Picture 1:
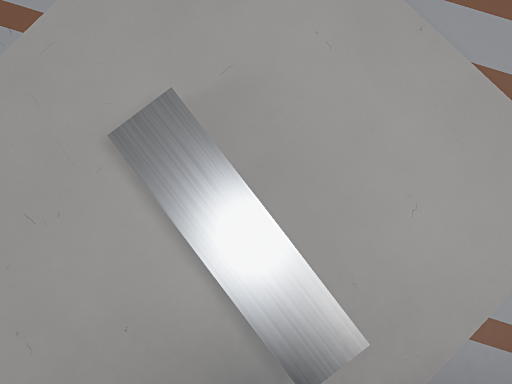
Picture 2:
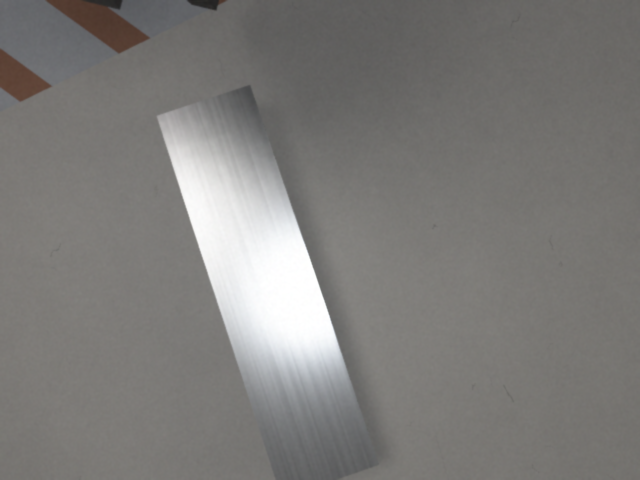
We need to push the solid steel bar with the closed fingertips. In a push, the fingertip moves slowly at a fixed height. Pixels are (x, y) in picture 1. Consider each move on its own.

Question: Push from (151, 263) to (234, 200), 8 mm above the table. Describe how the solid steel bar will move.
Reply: It slides, and turns clockwise by about 25° (seen from above).

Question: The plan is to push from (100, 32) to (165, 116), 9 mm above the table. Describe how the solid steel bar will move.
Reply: It slides along with almost no turn.
